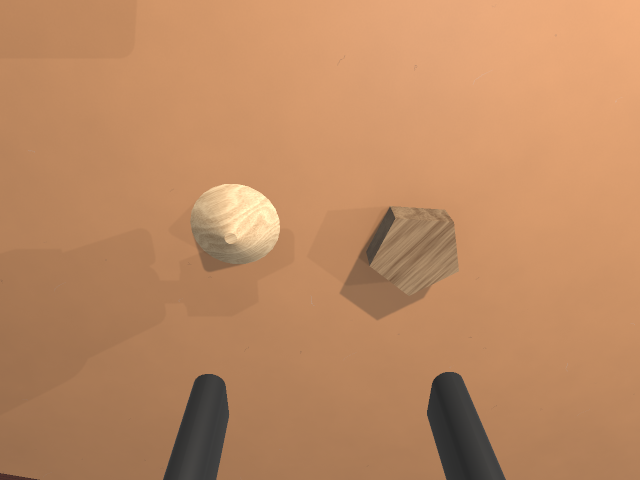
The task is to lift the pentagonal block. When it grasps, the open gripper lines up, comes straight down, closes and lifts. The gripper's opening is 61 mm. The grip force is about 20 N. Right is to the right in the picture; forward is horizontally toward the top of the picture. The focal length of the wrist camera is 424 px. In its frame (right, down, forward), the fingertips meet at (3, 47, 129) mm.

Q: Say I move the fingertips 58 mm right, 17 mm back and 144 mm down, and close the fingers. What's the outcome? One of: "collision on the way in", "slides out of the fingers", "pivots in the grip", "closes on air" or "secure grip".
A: secure grip
